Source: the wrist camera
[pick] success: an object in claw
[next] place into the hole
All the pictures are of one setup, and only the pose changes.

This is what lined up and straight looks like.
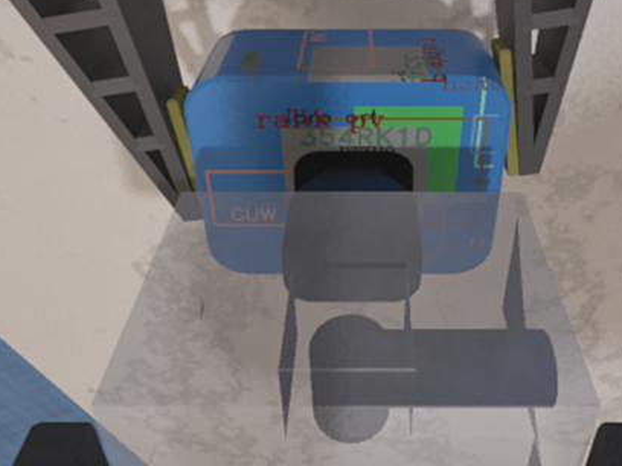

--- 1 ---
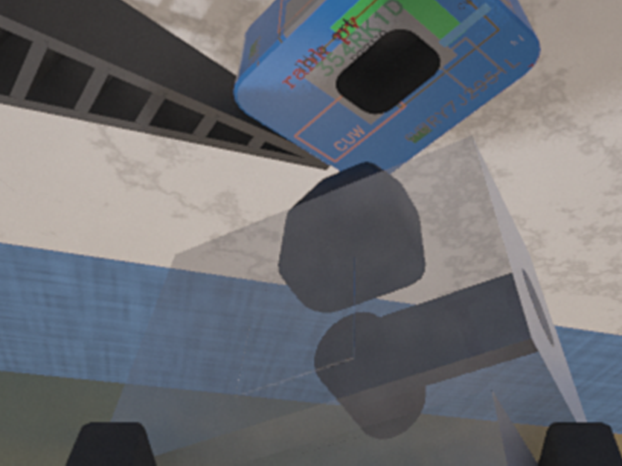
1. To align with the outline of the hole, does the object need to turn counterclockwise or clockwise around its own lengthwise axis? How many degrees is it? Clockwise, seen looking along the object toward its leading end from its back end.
19 deg counterclockwise

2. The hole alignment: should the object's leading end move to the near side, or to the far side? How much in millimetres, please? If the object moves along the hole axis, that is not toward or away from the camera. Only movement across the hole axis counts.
5 mm to the near side
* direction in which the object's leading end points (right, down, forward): [0.00, -0.49, 0.87]

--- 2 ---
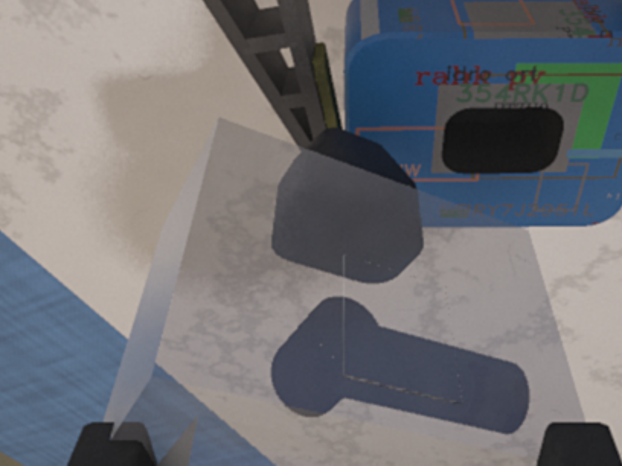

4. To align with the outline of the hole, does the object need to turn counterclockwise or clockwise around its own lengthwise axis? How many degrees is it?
28 deg counterclockwise

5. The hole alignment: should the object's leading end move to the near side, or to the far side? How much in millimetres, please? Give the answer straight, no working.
7 mm to the far side
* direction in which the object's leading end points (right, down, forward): [-0.02, -0.63, 0.78]

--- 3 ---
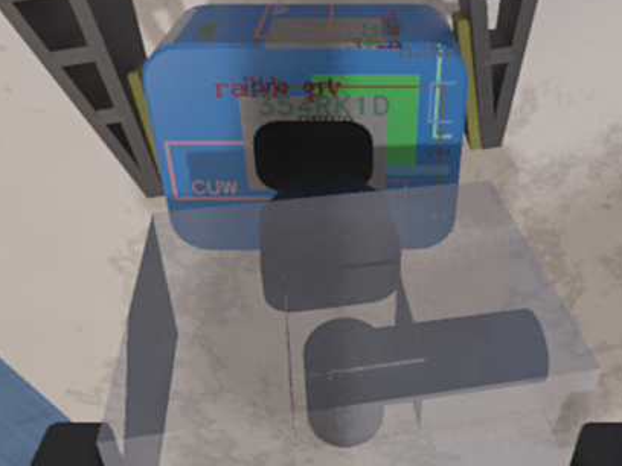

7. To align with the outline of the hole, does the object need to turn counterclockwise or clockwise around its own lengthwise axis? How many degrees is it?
0 deg

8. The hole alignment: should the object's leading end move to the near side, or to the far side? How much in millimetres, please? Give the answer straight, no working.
5 mm to the near side
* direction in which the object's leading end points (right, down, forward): [-0.16, -0.47, 0.87]

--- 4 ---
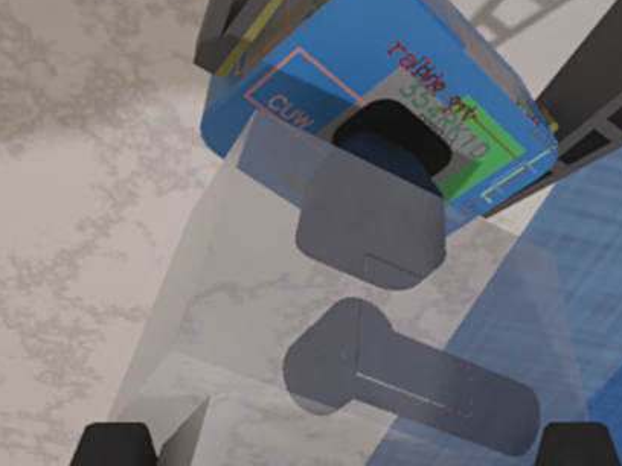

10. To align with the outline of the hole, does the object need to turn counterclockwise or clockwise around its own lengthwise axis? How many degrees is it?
17 deg clockwise

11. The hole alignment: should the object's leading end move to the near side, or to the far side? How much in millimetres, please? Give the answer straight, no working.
1 mm to the far side
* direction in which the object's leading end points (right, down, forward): [0.08, -0.61, 0.79]

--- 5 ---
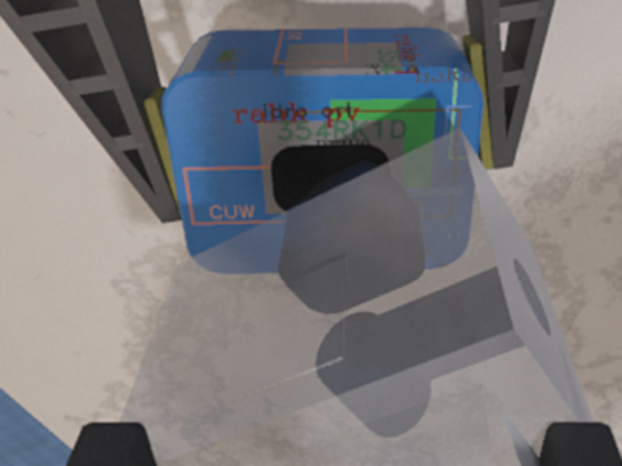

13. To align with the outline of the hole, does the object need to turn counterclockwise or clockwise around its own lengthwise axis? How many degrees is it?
31 deg clockwise

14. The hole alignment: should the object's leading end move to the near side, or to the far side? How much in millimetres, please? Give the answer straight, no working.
0 mm
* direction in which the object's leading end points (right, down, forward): [0.00, -0.49, 0.87]

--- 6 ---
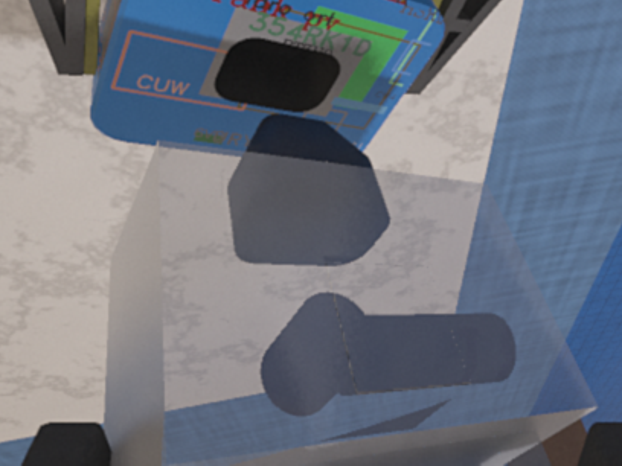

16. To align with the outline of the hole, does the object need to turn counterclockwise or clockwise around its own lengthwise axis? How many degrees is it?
0 deg

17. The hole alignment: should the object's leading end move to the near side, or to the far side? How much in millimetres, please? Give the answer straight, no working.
0 mm
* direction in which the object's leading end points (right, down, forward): [-0.25, -0.69, 0.67]

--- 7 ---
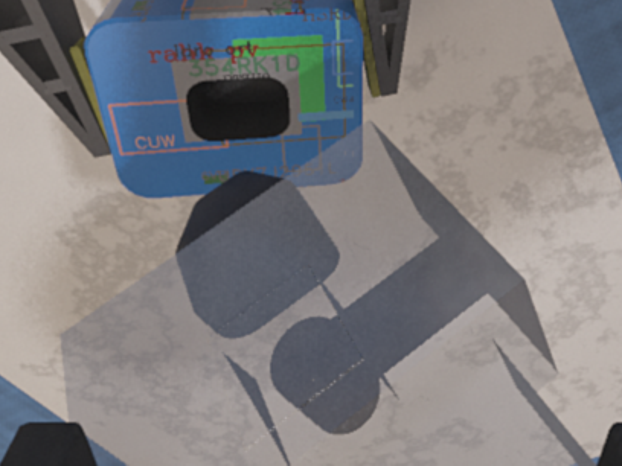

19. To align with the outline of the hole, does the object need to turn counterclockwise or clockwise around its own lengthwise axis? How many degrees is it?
24 deg clockwise
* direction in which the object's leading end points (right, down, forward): [-0.46, -0.46, 0.75]
